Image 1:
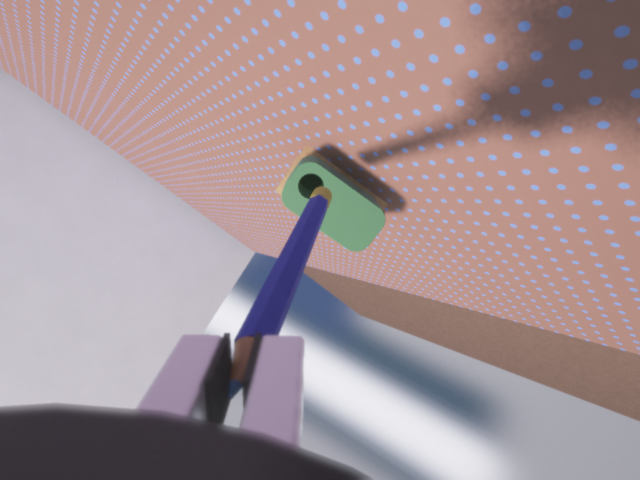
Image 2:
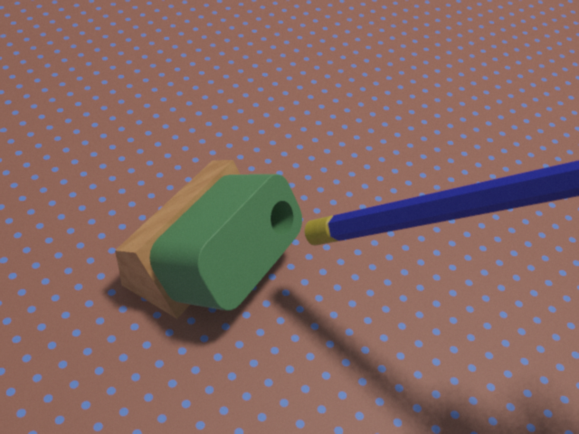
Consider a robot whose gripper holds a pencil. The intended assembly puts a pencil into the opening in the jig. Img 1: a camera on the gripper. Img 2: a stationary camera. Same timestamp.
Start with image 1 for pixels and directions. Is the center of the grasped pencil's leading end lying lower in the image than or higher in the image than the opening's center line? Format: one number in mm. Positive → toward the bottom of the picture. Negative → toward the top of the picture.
1.3
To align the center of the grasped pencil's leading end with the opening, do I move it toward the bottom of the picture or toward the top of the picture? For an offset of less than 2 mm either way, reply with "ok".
ok
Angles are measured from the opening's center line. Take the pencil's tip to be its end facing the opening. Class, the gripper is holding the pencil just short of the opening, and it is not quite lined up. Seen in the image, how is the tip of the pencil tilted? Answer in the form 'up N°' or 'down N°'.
up 6.9°
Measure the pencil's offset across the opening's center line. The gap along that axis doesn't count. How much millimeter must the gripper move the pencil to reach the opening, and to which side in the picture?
6.6 mm to the left
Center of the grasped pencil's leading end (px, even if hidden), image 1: (322, 195)
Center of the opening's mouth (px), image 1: (310, 186)
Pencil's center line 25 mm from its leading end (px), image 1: (314, 212)
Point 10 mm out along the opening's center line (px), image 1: (310, 189)
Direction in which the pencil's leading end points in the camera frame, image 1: [0.16, -0.43, 0.89]
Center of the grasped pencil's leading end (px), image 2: (311, 233)
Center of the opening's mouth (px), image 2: (282, 217)
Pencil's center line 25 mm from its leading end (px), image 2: (357, 223)
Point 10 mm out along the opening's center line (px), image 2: (299, 218)
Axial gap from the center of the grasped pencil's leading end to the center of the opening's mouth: 19.7 mm
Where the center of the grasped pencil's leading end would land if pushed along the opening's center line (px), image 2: (277, 231)
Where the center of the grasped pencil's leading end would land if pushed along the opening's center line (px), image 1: (321, 188)
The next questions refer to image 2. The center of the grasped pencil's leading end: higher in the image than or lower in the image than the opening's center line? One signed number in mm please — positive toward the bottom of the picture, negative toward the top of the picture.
6.1
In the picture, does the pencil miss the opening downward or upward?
It misses downward in the picture.
